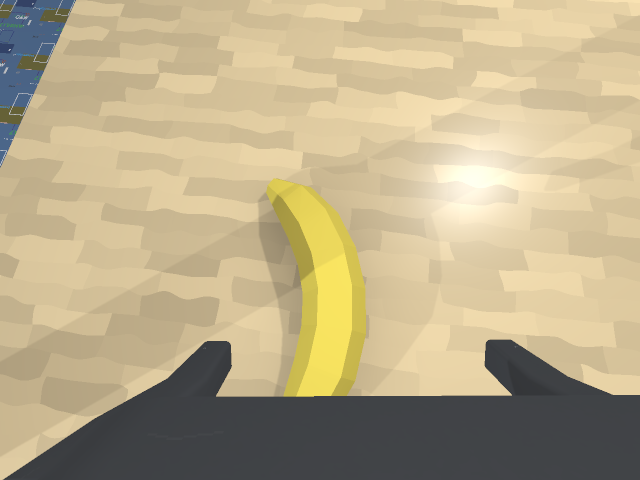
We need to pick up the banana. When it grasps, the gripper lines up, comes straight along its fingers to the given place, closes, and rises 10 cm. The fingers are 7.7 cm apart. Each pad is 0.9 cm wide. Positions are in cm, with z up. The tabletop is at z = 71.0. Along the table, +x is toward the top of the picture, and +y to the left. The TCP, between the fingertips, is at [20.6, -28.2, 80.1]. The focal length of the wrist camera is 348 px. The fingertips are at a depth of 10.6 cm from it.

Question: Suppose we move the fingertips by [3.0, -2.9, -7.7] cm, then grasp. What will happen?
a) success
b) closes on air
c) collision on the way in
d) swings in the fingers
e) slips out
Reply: c

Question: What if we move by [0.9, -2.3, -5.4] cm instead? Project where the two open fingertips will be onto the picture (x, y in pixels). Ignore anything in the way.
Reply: [313, 334] and [481, 333]

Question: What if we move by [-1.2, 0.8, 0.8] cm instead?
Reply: [191, 403] and [476, 402]

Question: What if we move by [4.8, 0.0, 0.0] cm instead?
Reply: [242, 211] and [464, 209]

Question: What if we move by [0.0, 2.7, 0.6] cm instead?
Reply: [133, 355] and [400, 354]
